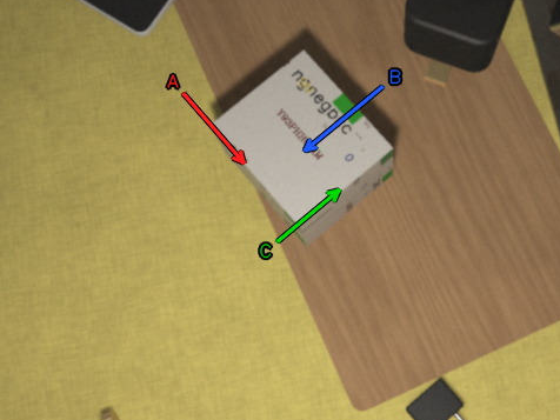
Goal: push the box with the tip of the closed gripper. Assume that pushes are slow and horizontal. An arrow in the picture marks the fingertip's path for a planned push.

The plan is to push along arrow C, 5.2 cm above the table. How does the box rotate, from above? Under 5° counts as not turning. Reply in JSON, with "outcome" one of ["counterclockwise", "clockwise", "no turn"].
{"outcome": "counterclockwise"}
